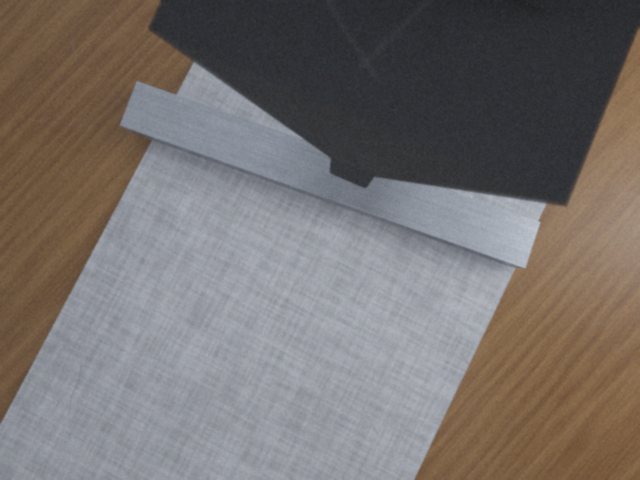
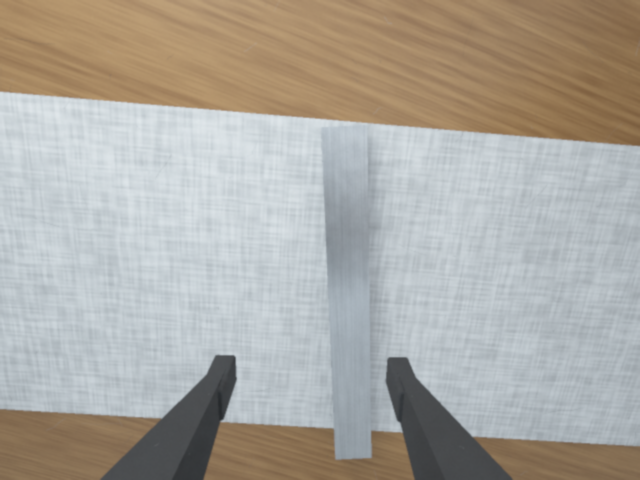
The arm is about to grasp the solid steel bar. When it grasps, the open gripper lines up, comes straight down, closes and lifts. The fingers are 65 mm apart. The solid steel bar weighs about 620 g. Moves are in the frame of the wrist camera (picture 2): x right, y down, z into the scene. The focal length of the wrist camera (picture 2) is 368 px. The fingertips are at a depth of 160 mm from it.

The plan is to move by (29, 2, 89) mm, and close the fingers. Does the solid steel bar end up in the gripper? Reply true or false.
true

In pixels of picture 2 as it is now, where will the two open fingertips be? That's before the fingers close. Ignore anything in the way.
(308, 324) and (404, 326)

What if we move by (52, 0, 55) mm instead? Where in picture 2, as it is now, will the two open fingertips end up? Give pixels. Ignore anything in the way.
(347, 335) and (458, 336)

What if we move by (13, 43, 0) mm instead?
(265, 467) and (415, 468)
